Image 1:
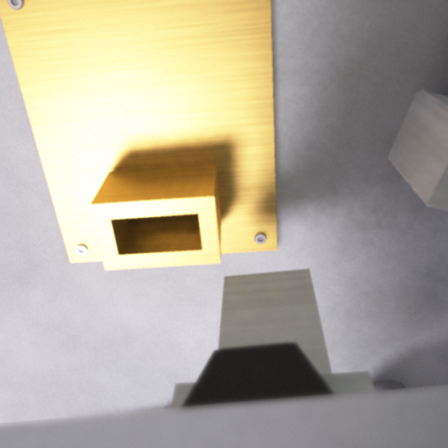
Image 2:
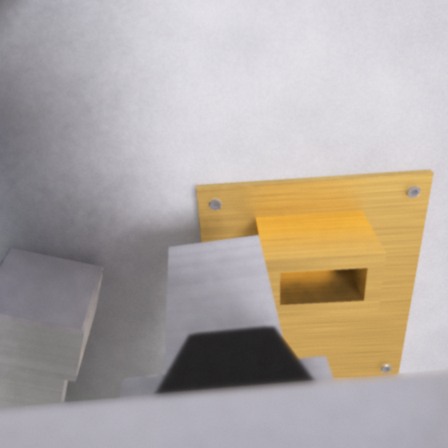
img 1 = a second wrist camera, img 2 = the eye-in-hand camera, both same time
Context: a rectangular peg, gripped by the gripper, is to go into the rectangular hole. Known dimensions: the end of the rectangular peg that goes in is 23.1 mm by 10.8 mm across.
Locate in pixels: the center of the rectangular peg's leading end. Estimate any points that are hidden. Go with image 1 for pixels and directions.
(268, 286)
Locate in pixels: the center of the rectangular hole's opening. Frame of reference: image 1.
(157, 235)
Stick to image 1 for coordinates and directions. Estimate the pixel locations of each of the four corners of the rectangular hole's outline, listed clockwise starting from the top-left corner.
(109, 219), (198, 213), (202, 250), (118, 255)
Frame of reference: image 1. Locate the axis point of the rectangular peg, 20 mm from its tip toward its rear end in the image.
(271, 333)
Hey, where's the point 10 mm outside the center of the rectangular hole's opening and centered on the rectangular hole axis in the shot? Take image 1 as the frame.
(152, 254)
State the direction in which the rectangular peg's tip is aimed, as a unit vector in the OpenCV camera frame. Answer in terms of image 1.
[0.06, -0.46, 0.89]
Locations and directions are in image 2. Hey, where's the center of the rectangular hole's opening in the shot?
(322, 286)
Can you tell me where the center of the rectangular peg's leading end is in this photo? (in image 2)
(215, 255)
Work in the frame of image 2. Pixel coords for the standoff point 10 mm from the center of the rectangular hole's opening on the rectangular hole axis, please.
(330, 310)
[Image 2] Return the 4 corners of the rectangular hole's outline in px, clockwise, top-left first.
(280, 272), (367, 267), (363, 300), (280, 305)
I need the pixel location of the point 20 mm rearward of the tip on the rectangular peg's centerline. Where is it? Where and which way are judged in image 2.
(221, 308)
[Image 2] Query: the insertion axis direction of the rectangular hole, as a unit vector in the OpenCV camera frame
[0.02, -0.49, 0.87]
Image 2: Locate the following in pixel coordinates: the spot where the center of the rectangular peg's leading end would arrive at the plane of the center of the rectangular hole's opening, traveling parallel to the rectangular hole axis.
(215, 245)
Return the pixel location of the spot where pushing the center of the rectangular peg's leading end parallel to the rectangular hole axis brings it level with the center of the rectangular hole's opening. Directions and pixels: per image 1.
(267, 277)
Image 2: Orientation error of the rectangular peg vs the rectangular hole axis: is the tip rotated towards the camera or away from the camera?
Towards
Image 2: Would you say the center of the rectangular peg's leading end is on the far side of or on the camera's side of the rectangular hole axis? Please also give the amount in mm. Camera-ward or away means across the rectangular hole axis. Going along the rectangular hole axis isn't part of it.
Camera's side, 20 mm
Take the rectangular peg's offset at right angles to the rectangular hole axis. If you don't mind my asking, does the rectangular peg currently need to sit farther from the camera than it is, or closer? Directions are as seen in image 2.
farther
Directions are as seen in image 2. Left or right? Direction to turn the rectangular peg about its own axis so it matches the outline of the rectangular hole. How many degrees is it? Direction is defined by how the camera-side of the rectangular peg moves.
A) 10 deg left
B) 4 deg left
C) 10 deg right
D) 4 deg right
D
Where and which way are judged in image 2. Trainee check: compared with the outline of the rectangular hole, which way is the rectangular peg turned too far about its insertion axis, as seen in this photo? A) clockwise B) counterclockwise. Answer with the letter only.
B
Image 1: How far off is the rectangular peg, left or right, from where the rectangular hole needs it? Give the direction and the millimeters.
31 mm right
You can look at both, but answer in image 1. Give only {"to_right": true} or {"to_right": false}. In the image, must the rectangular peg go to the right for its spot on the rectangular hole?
{"to_right": false}
